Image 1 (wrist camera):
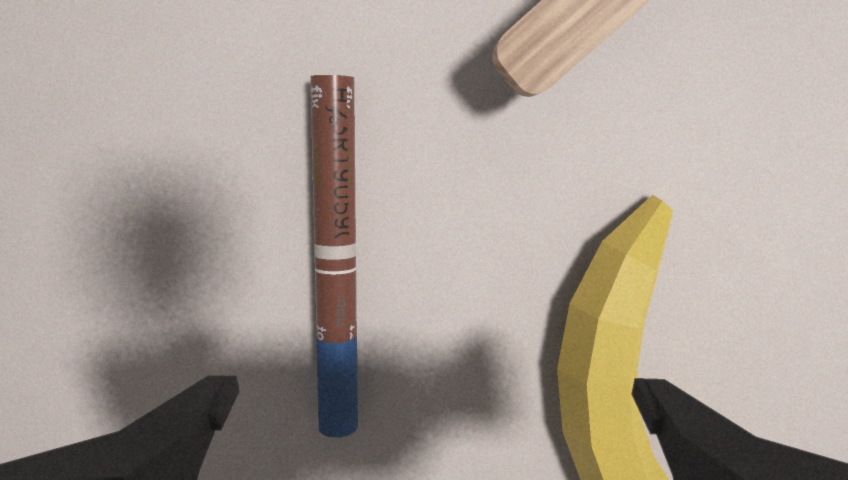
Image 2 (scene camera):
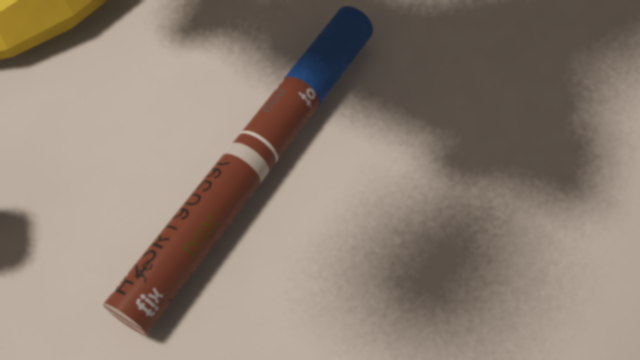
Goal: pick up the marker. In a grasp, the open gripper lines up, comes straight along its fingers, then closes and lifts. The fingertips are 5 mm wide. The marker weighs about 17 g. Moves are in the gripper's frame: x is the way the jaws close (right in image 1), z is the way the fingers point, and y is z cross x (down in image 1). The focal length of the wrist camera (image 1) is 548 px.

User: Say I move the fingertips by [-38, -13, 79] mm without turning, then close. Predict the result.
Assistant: It slips out of the fingers as they lift.
